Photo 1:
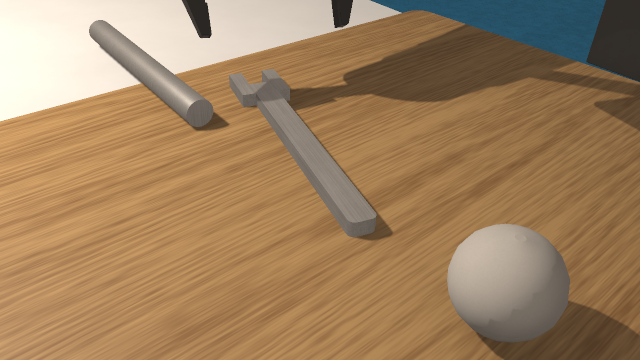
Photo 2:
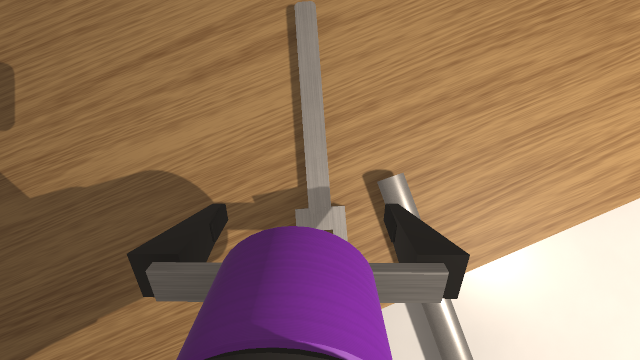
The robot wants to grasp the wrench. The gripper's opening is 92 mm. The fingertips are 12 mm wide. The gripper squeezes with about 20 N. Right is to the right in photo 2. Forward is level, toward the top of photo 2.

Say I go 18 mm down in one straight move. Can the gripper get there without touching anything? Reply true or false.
true
